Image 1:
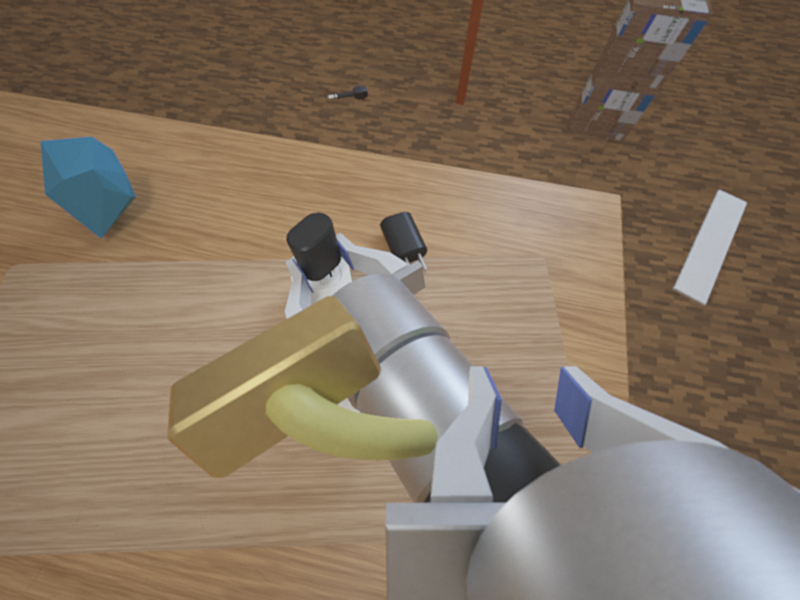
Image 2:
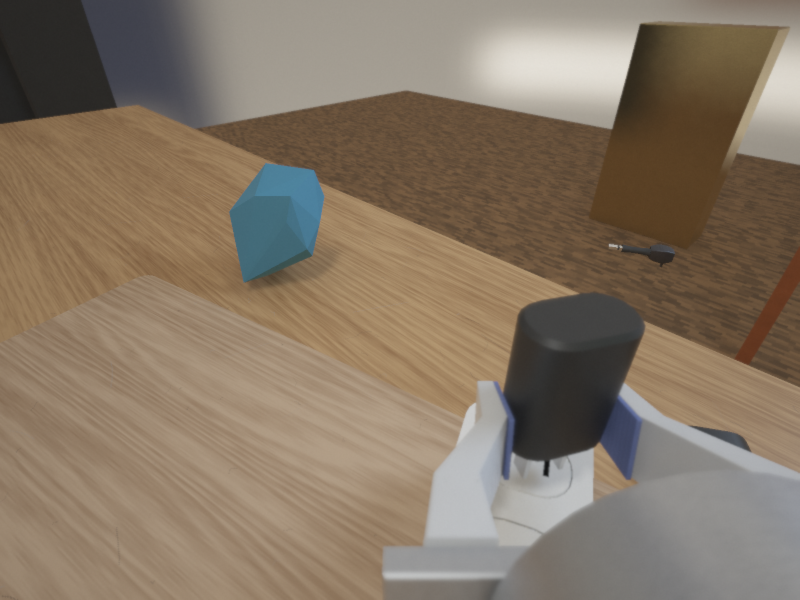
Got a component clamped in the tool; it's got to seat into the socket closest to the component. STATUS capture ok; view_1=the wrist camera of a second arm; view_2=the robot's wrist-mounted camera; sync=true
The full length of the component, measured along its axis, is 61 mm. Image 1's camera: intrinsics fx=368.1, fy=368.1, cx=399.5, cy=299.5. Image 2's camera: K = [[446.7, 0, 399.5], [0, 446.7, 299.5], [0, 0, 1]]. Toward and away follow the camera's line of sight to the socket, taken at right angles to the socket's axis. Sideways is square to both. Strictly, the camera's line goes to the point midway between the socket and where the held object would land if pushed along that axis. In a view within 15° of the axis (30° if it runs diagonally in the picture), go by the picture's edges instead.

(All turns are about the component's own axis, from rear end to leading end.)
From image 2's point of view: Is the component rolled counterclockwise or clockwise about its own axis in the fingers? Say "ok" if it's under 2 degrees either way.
counterclockwise
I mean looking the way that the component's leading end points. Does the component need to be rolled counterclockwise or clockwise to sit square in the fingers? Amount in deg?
clockwise, 15 degrees
